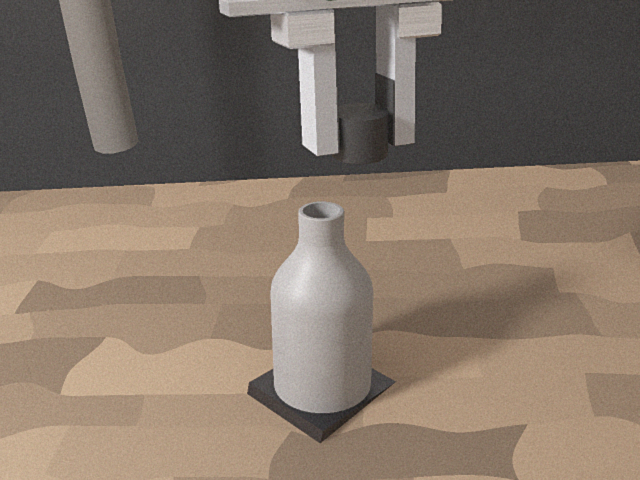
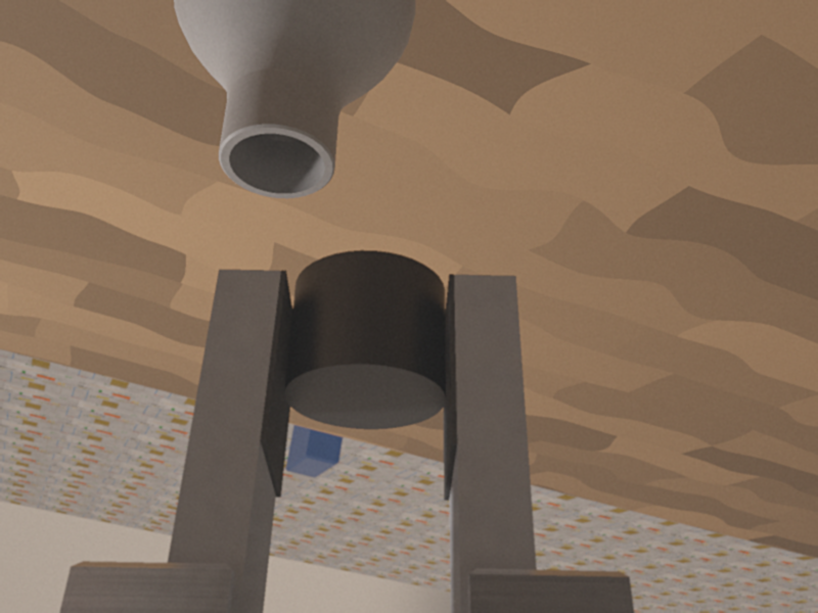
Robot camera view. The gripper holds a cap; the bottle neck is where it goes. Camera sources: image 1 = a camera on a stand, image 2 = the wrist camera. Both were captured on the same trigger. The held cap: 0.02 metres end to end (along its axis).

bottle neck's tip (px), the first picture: (321,210)
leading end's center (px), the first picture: (359,154)
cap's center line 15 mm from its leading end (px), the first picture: (359,122)
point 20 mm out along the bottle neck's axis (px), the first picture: (321,169)
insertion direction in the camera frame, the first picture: [0.01, 0.90, 0.44]
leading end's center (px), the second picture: (370,290)
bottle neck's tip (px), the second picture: (277,165)
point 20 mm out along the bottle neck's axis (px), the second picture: (266,257)
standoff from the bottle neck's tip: 25.4 mm
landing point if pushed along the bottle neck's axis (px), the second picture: (375,171)
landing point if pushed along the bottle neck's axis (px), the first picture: (358,205)

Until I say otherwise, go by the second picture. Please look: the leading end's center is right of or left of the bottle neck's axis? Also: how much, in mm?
right, 17.9 mm

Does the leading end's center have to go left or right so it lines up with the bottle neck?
left

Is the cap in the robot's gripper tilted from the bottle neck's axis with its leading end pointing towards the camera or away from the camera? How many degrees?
0 degrees

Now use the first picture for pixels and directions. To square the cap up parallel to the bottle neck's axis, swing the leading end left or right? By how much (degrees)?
0 degrees
